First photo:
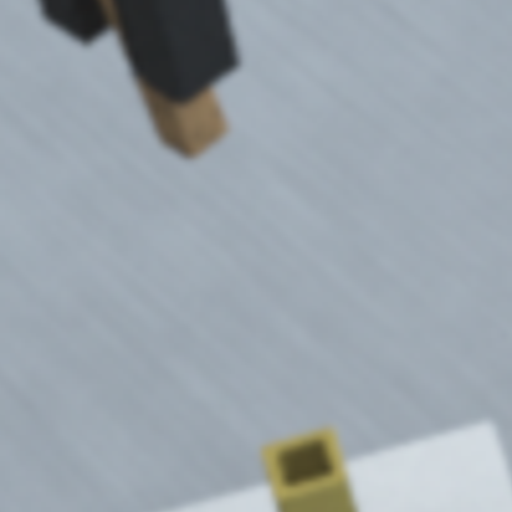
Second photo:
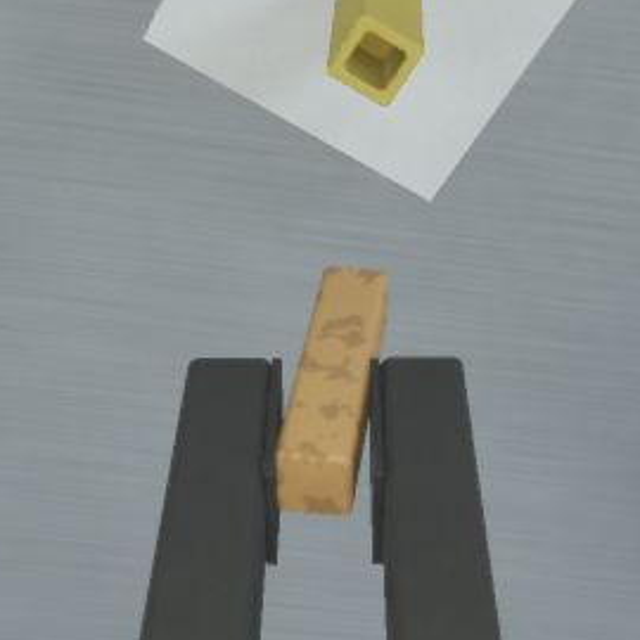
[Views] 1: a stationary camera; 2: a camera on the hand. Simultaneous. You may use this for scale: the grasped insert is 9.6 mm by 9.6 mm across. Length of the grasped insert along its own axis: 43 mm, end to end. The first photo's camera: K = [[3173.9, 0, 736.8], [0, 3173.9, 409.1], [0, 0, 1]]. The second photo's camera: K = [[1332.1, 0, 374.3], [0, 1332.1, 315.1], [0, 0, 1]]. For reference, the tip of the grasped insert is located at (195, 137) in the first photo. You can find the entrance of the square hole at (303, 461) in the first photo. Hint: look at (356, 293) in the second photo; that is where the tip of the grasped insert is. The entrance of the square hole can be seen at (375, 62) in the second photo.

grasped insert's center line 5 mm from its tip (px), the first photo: (187, 116)
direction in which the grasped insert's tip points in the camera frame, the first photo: [0.18, 0.68, 0.71]
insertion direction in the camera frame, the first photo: [0.09, 0.66, 0.74]
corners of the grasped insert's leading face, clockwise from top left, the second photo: (327, 268), (384, 271), (384, 319), (328, 315)
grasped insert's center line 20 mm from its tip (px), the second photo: (338, 374)
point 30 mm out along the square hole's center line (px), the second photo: (372, 122)
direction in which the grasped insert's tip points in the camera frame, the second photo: [0.11, -0.56, 0.82]
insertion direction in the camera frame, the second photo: [0.02, -0.53, 0.85]
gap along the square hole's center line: 87.5 mm
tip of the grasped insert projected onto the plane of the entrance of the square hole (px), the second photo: (367, 71)
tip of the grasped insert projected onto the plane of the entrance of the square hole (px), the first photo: (291, 464)

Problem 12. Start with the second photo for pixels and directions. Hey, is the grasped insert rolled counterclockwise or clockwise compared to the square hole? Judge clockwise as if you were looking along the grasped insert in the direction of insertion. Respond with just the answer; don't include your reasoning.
counterclockwise

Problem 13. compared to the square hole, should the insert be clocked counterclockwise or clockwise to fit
clockwise

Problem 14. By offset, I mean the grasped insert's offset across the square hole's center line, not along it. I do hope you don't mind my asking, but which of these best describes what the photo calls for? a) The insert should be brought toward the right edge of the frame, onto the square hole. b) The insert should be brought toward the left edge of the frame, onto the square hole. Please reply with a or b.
a

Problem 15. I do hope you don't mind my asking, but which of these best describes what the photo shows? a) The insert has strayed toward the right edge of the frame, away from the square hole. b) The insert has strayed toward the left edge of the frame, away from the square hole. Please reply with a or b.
b

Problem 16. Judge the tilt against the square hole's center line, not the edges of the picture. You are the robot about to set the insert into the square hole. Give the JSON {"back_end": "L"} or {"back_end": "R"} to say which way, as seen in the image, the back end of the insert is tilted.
{"back_end": "L"}

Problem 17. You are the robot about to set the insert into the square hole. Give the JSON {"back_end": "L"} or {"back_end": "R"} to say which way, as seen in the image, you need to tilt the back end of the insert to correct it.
{"back_end": "R"}

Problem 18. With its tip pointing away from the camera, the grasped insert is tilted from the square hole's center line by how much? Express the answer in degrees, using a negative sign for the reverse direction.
-2

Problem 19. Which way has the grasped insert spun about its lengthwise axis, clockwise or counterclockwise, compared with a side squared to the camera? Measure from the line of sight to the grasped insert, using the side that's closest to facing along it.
counterclockwise
